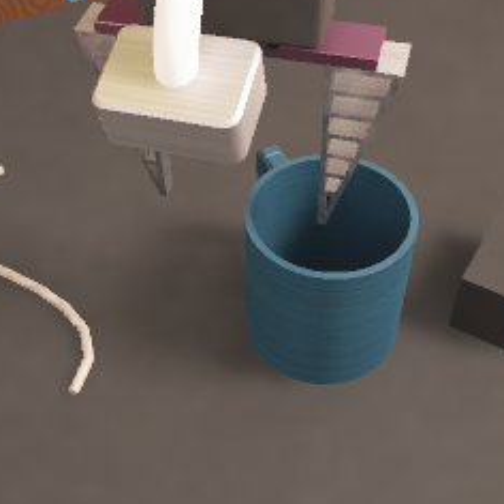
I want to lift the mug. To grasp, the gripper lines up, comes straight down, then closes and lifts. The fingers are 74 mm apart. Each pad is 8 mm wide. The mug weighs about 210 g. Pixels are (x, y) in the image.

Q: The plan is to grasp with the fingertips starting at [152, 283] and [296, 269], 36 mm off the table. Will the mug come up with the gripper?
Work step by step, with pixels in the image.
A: Way in: clear.
The fingers overlap it by 48 mm from their tips.
Width at the pads: 4 mm
Once gripped, the pads press on it head-on.
Weight: about 210 g
Center of mass: [319, 270], 36 mm horizontally from the middle of where it's gripped
The pads can hold that.
Answer: Yes.
